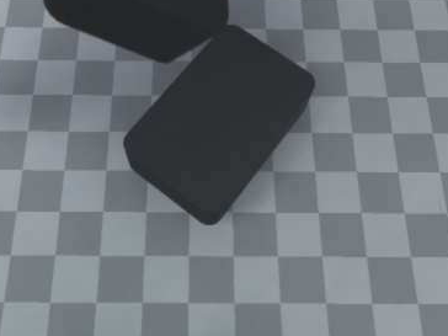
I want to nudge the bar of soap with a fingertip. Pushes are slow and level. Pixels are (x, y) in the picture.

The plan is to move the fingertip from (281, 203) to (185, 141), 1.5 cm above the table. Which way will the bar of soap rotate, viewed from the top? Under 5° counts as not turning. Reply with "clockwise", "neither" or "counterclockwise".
clockwise
